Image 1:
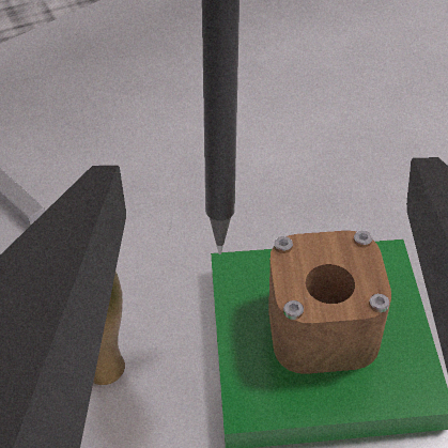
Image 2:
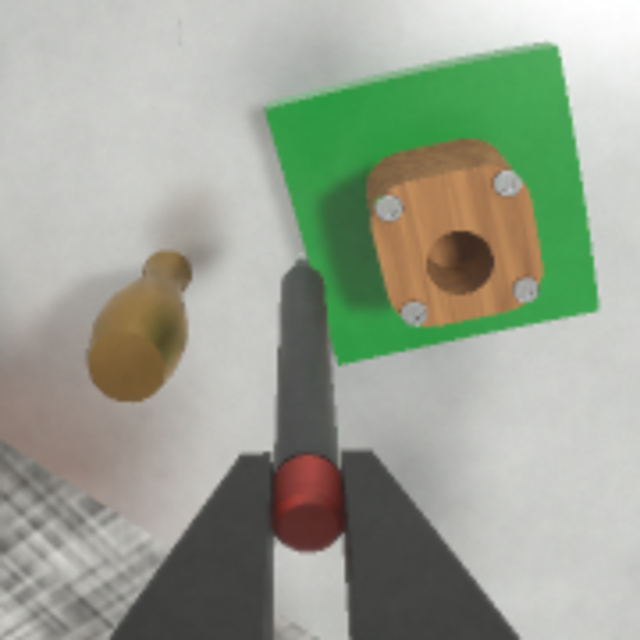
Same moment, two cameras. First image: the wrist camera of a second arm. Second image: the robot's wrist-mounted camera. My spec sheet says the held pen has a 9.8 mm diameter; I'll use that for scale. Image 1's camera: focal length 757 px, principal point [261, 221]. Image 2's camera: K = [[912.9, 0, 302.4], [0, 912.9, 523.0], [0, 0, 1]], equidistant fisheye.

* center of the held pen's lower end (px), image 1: [220, 253]
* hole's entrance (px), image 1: [330, 283]
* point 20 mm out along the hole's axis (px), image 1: [334, 247]
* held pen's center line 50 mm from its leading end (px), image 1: [220, 148]
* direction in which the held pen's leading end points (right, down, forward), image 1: [-0.04, 0.68, 0.73]
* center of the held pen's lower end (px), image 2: [301, 255]
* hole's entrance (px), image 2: [460, 263]
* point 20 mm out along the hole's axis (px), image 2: [471, 291]
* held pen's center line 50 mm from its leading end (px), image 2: [303, 333]
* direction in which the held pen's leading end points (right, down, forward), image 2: [-0.01, -0.57, 0.82]
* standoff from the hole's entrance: 5.4 mm
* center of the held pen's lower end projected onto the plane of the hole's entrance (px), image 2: [302, 248]
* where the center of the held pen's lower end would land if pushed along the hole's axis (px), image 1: [220, 262]
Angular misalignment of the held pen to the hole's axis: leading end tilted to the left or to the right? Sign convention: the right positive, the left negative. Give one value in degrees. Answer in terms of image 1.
-2
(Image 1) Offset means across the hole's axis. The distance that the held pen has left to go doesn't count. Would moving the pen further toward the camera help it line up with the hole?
Yes
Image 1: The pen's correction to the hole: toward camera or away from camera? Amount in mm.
Toward camera, 7.7 mm.
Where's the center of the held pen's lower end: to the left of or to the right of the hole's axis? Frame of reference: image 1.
left
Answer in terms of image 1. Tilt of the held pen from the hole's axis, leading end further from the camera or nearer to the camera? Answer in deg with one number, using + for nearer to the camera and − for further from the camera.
1
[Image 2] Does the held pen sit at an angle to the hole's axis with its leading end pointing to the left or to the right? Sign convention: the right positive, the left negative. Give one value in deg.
-2
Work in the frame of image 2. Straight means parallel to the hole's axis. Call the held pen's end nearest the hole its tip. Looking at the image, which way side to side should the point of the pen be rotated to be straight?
Right
